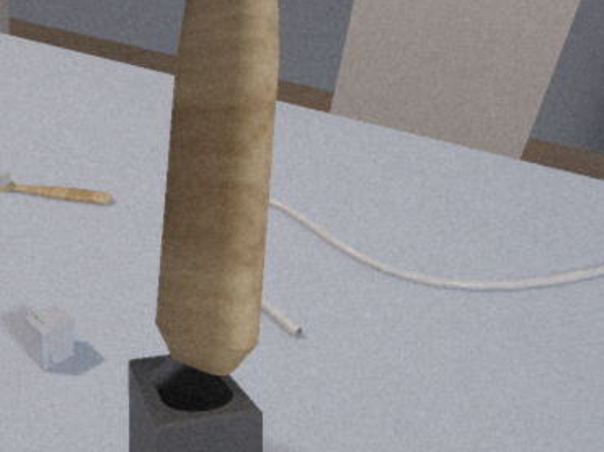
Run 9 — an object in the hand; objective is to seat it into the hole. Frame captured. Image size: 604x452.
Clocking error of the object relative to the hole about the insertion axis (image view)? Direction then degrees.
CCW 31 deg
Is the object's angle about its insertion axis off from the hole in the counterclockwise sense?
Yes.
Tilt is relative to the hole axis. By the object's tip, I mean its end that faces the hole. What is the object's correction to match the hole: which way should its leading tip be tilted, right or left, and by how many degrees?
Right, 5 degrees
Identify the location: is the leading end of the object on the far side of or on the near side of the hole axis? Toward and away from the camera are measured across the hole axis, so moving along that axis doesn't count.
near side
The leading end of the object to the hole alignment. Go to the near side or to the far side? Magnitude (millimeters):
far side, 1.7 mm
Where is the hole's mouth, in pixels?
[187, 380]
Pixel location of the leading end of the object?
[202, 363]
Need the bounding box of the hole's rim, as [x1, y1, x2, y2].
[147, 356, 232, 411]
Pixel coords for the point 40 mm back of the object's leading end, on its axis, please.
[225, 51]
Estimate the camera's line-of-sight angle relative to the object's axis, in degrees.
71°
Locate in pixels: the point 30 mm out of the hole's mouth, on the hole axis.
[187, 150]
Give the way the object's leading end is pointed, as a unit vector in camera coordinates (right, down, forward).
[-0.07, 1.00, -0.02]
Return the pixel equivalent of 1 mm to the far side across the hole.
3.1
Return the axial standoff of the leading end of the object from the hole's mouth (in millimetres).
2.9 mm
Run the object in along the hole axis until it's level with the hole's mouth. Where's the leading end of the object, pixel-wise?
[202, 385]
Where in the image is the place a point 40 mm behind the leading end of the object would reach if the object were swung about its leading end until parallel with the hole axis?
[201, 48]
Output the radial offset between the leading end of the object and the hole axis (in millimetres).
2.5 mm
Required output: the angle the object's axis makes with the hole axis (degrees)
5°
